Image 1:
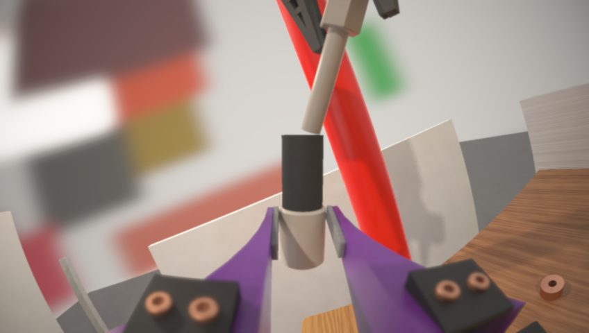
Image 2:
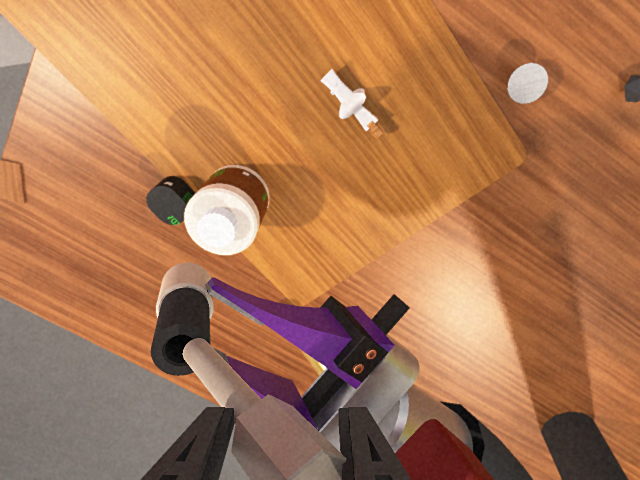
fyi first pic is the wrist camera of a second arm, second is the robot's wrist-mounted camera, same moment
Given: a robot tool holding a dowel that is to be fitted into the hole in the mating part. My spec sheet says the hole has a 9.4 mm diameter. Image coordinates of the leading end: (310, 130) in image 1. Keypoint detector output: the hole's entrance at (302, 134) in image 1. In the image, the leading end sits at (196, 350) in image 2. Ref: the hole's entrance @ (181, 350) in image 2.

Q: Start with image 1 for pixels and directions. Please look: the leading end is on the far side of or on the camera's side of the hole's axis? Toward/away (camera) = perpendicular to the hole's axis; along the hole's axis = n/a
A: Camera's side

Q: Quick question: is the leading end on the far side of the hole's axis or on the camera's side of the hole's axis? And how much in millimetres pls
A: 3 mm to the camera's side

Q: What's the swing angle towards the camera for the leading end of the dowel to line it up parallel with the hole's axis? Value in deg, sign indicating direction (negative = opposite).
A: 15

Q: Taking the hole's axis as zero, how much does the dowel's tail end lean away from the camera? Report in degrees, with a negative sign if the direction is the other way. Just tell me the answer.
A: -15

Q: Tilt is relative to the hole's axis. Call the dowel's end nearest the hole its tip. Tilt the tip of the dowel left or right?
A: Right

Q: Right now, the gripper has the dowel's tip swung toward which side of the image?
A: Left

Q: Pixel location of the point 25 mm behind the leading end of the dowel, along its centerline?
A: (328, 69)

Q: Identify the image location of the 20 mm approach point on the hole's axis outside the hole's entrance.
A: (302, 86)

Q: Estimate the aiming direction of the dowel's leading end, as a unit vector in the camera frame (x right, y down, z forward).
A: [-0.25, 0.89, 0.38]

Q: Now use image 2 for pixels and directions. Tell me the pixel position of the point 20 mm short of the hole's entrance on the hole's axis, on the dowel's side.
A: (177, 388)

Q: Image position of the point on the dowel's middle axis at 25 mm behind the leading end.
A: (231, 392)

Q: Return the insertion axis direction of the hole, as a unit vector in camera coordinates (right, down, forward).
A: [-0.25, -0.26, 0.93]

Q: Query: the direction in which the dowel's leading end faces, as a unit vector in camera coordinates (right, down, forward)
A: [-0.58, -0.22, 0.78]

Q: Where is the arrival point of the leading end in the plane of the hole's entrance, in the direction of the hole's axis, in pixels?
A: (196, 348)

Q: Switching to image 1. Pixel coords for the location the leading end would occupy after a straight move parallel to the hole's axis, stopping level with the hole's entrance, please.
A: (310, 134)
